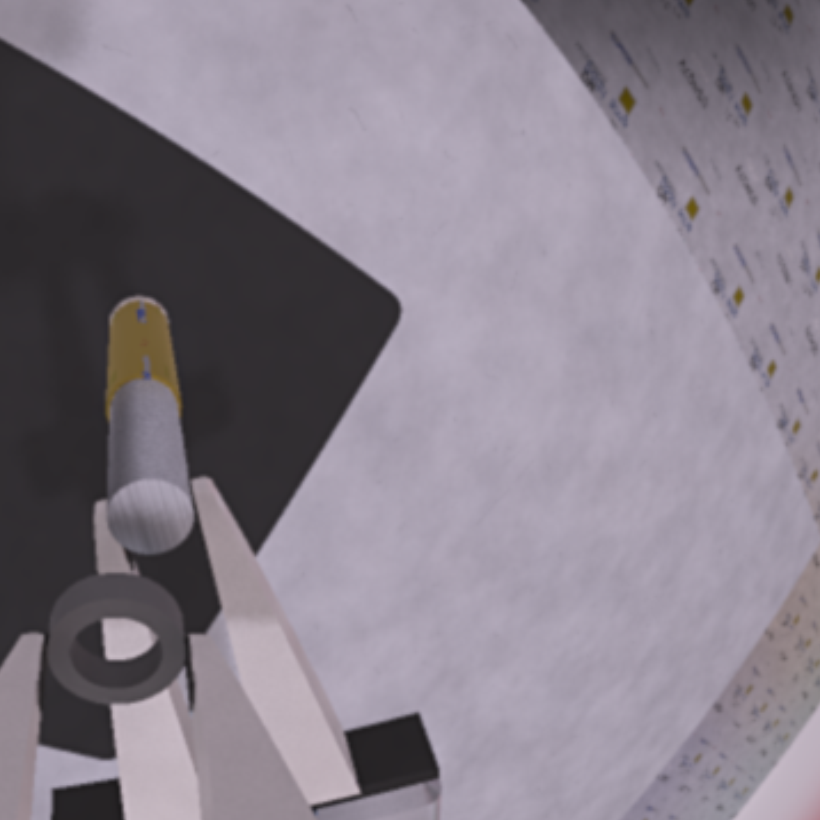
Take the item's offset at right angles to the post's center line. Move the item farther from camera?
No
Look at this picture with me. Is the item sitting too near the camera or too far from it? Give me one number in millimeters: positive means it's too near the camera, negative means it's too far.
-18 mm
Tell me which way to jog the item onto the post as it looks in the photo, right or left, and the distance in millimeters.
Right, 6 millimeters
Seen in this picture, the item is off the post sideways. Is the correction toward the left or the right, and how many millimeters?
Toward the right, 6 mm
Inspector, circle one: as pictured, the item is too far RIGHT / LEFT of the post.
Left
